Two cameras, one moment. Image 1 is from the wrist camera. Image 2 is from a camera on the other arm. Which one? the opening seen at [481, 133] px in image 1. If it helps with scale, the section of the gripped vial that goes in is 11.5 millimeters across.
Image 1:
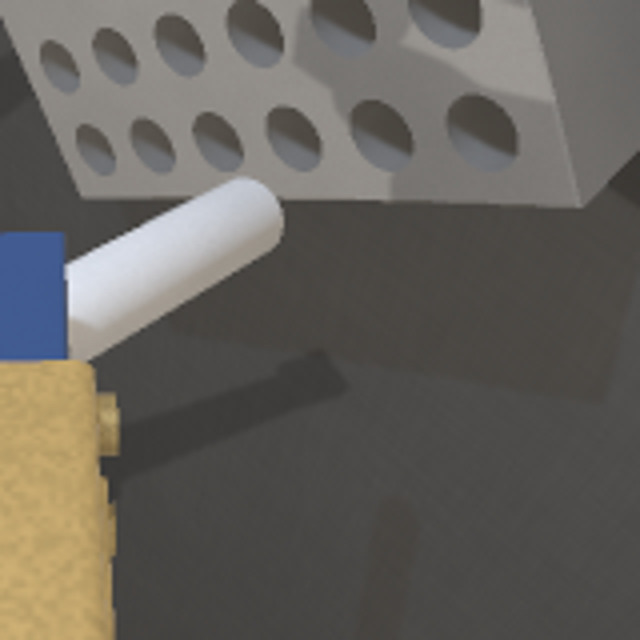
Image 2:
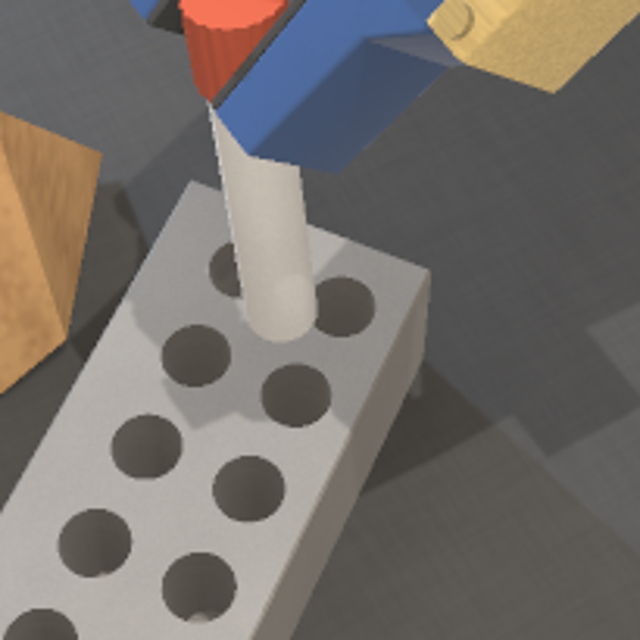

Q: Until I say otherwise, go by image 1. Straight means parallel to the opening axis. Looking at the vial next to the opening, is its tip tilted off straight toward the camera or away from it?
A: Its tip is tilted off away from the camera.
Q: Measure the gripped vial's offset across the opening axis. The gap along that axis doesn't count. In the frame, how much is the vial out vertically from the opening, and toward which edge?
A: 10.5 mm, toward the top edge
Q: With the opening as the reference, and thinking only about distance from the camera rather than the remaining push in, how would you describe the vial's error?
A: Further from the camera than the target
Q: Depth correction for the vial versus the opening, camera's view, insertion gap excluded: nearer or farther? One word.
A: nearer
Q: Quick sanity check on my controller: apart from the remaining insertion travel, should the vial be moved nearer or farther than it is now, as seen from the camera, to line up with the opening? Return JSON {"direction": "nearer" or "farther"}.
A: {"direction": "nearer"}
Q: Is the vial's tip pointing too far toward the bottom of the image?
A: Yes
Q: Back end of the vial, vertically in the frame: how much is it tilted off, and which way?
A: 4°, up
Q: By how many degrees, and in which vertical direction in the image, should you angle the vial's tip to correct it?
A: 4° up
